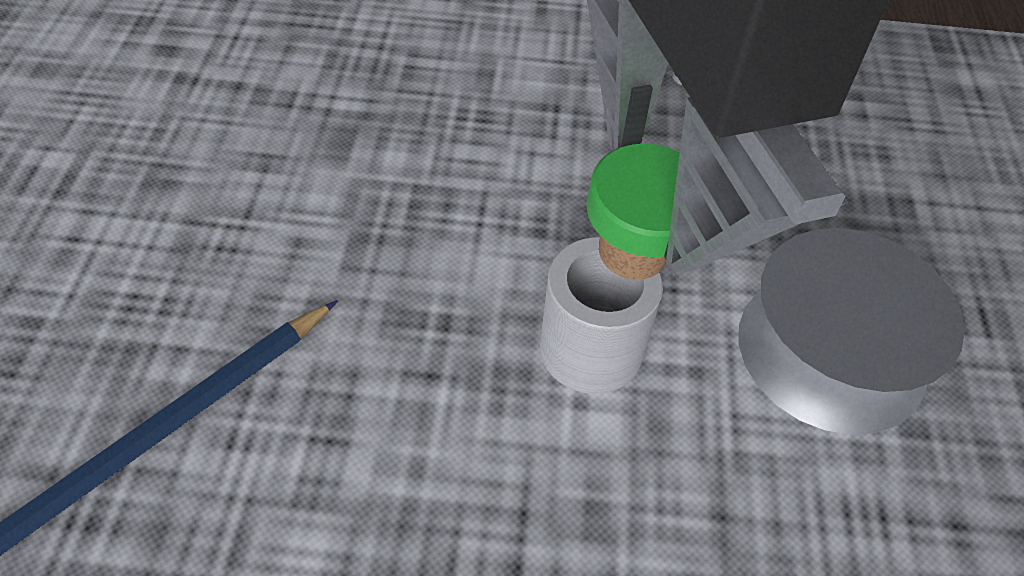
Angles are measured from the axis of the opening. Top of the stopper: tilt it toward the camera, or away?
Away
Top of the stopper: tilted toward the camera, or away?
Toward
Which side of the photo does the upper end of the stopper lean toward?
The right.
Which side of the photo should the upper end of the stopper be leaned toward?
The left.
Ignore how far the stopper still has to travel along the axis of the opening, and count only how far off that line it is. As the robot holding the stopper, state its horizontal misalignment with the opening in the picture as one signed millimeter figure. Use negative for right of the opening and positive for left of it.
-5.9 mm
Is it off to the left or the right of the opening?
right
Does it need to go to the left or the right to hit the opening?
left
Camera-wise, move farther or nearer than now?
Nearer
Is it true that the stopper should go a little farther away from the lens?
No
